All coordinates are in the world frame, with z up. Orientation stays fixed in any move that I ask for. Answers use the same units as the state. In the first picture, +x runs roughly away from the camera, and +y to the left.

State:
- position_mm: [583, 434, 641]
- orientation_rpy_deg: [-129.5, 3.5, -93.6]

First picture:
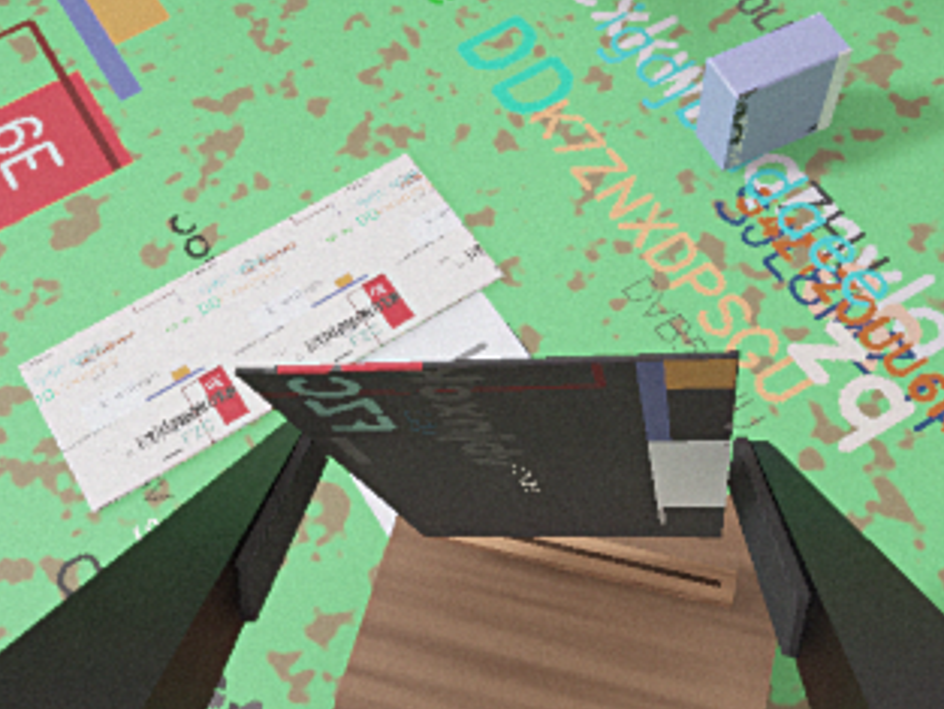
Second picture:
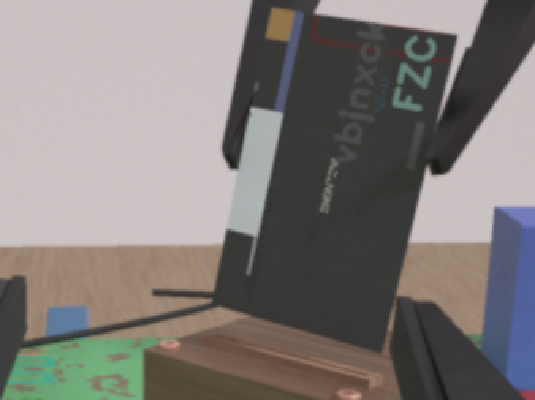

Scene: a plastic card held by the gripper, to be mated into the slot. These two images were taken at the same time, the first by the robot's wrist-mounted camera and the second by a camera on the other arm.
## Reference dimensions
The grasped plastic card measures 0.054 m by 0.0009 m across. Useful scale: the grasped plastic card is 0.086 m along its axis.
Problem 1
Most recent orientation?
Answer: [-129.5, 3.5, -93.6]
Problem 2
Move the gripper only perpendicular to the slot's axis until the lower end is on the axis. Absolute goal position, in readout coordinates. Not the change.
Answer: [583, 433, 641]
